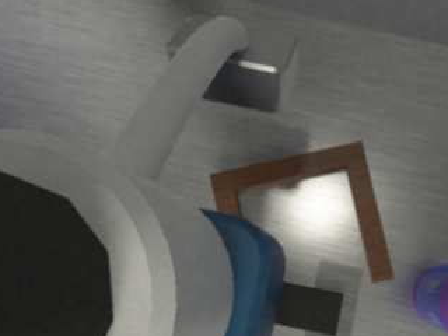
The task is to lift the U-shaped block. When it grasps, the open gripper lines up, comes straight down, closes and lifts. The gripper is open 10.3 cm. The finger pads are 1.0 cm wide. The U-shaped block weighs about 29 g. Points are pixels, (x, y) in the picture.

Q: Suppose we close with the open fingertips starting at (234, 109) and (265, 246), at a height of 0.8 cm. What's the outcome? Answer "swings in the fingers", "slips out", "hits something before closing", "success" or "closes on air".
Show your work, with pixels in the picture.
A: Way in: clear.
The fingers overlap it by 0.4 cm from their tips.
Width at the pads: 1.4 cm
Once gripped, the pads press on it head-on.
Weight: about 29 g
Center of mass: (297, 210), 4.2 cm horizontally from the middle of where it's gripped
The pads can hold that.
Answer: success
